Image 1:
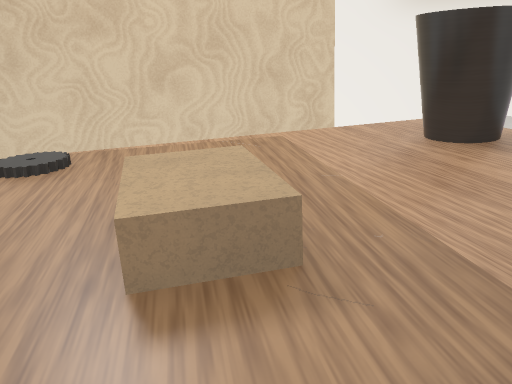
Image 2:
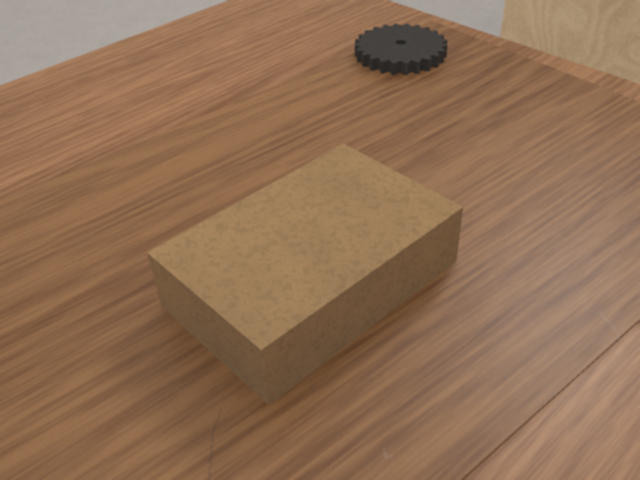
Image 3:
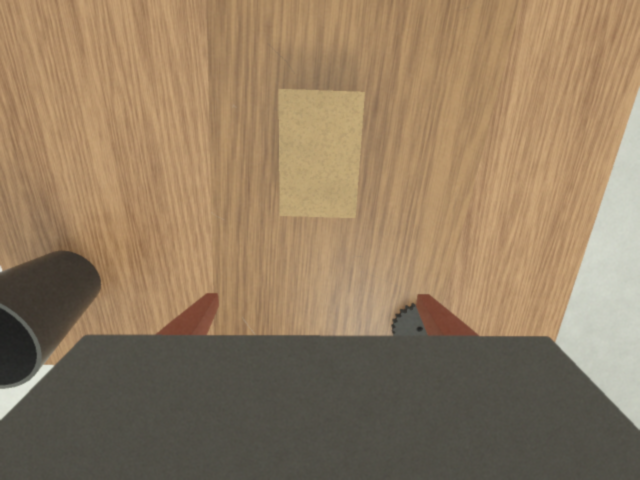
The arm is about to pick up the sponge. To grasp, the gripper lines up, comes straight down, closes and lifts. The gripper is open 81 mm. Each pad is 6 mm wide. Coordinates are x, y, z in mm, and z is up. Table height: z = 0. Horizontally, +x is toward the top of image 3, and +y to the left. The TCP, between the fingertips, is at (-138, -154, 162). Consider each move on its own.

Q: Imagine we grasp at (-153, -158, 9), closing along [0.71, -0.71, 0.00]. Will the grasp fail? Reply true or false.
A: true

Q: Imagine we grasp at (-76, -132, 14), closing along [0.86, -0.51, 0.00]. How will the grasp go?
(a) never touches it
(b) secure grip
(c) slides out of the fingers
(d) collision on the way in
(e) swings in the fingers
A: c

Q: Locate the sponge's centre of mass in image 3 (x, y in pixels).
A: (319, 155)
